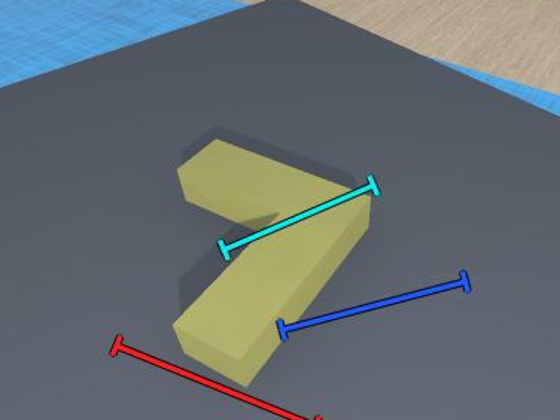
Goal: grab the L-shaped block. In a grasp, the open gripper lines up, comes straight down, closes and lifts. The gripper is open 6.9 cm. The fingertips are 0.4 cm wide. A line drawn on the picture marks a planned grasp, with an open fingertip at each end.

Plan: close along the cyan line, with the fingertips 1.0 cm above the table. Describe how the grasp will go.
It's held firmly, and lifts cleanly.
